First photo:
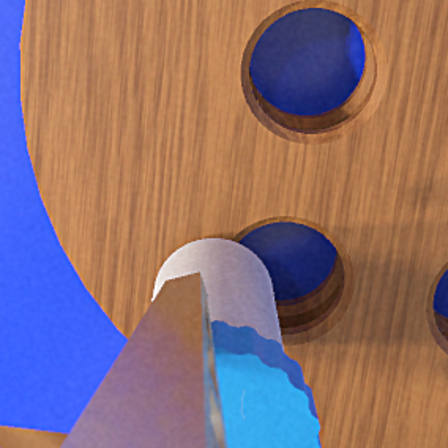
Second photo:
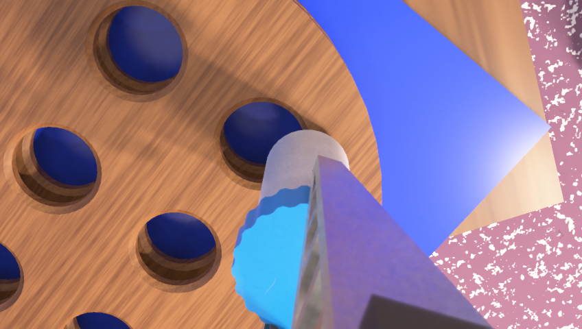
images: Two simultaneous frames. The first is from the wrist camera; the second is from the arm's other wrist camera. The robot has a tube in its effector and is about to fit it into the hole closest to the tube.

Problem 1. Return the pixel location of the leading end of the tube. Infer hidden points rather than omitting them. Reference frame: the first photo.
[213, 293]

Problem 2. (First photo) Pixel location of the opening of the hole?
[284, 282]

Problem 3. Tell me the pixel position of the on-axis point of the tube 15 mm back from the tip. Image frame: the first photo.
[213, 318]

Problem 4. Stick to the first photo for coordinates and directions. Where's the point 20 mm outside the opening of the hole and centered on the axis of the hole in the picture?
[288, 317]

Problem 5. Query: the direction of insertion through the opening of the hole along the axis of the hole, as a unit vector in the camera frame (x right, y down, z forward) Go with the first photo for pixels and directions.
[0.03, -0.23, 0.97]

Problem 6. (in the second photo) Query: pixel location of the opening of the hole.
[261, 145]

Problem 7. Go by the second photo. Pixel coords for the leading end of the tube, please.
[307, 168]

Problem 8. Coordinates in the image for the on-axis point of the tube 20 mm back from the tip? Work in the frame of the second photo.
[306, 191]

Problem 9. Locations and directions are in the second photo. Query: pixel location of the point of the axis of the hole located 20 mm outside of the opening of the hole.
[260, 164]

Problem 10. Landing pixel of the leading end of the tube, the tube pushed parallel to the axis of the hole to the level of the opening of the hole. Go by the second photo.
[306, 165]

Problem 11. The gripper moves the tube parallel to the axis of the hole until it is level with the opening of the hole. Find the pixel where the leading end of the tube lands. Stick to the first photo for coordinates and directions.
[213, 288]

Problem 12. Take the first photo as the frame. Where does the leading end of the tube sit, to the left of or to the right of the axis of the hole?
left

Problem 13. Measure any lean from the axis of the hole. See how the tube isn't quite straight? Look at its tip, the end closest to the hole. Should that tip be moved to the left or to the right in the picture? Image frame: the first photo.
Right

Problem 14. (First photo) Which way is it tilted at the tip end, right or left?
left

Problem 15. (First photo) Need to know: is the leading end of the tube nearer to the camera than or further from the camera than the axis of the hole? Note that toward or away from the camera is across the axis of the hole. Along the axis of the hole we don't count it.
further

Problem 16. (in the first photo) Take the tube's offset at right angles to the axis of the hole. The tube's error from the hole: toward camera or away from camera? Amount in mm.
Away from camera, 1.4 mm.
